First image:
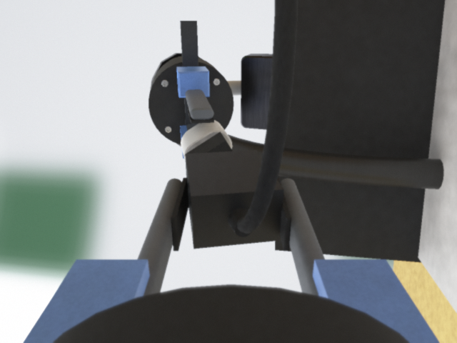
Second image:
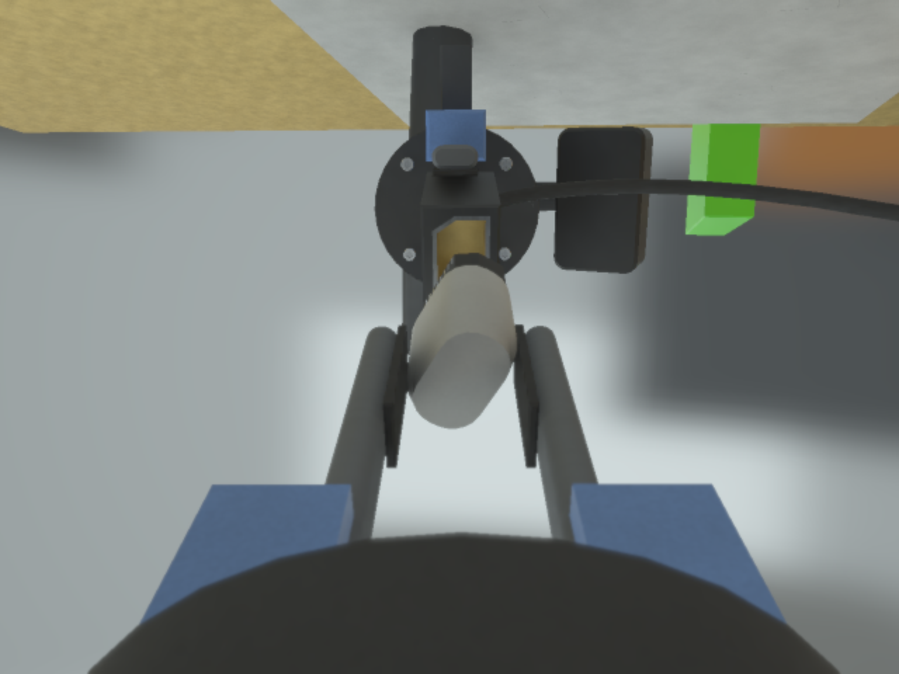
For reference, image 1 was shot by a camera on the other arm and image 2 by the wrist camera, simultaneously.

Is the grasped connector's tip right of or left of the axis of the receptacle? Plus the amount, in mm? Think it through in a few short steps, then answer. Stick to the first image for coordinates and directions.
Tip at [213, 161], receptacle at [222, 172]
Gap along the axis ≈ 13.4 mm
Pushed straight in, it lands at [217, 173]
Its miss has a component of 5.2 px left
Scale that way ≈ 2.41 px/mm
Offset = 5.2 / 2.41 = 2.2 mm
Answer: 2.2 mm left
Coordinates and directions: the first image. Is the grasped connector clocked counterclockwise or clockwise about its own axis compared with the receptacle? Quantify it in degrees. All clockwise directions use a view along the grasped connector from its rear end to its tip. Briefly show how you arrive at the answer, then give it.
Across its tip, its midline runs from [195, 173] to [232, 150]
Matched to the receptacle, that would run from [191, 163] to [235, 160]
So it's rolled about 30° clockwise
Answer: 30° clockwise
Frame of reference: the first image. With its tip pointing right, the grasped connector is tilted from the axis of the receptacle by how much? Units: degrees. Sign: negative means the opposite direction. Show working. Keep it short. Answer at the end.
Tip at [213, 161]
30 mm back along its center line: [203, 141]
If it were straight, that would be at [206, 141]
The difference has a component of 2.7 px left
At about 1.91 px/mm, that's 2.7 / 1.91 = 1.4 mm
Its rear end leans asin(1.4 / 30) = 3° that way, so its tip points right
Answer: 3
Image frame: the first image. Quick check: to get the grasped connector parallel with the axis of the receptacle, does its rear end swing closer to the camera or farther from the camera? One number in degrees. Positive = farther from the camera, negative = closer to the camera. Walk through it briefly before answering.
Tip at [213, 161]
30 mm back along its center line: [203, 141]
If it were straight, that would be at [206, 141]
The difference has a component of 1.0 px closer to the camera
At about 1.82 px/mm, that's 1.0 / 1.82 = 0.5 mm
Its rear end leans asin(0.5 / 30) = 1° that way, so its tip points farther from the camera
Answer: 1
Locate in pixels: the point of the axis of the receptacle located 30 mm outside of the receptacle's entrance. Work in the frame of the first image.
[214, 149]
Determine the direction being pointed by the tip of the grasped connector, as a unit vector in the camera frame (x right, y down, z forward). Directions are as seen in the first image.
[0.21, 0.39, -0.89]
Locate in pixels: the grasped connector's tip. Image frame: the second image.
[460, 289]
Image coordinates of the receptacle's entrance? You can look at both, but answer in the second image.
[461, 261]
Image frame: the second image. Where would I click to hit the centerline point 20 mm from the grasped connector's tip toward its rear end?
[460, 329]
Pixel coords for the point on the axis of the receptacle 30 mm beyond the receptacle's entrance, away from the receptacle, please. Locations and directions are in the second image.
[461, 308]
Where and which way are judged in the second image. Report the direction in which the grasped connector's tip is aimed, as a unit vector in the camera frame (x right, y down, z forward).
[0.00, -0.47, 0.88]
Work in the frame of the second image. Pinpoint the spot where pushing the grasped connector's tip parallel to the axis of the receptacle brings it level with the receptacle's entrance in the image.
[460, 269]
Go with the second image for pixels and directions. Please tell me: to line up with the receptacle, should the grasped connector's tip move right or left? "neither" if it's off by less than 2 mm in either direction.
neither
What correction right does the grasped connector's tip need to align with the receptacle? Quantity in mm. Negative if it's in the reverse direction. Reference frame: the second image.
0.3
